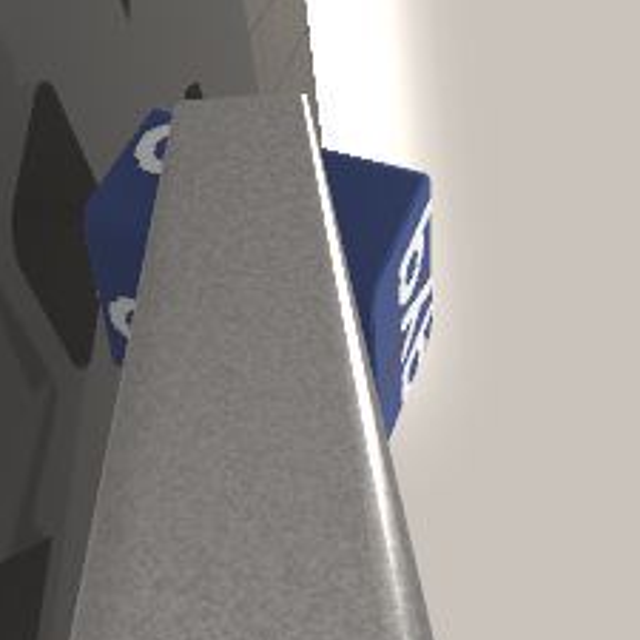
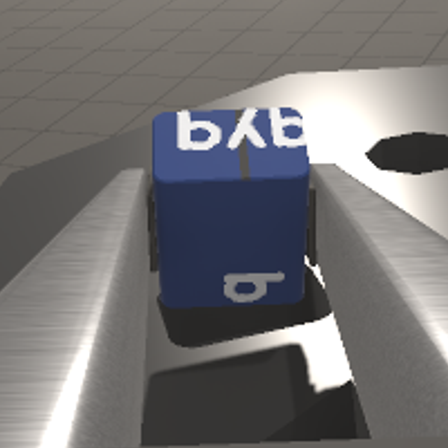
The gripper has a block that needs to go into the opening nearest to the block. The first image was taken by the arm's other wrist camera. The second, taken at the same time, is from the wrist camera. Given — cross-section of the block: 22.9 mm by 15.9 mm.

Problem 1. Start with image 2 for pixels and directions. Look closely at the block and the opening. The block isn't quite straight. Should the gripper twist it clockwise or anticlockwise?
anticlockwise
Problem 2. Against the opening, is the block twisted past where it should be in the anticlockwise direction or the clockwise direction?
clockwise
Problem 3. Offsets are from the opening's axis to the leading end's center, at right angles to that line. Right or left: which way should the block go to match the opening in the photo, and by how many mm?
Right, 1.5 mm
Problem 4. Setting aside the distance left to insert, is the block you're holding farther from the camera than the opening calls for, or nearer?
Nearer
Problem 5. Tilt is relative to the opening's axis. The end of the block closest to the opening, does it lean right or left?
It leans left.
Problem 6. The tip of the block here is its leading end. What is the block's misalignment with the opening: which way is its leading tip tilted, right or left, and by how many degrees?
Left, 5 degrees
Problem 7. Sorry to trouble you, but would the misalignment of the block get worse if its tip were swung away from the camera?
Yes
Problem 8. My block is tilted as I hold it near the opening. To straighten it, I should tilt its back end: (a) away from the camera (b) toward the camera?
a
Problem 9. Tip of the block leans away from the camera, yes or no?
Yes
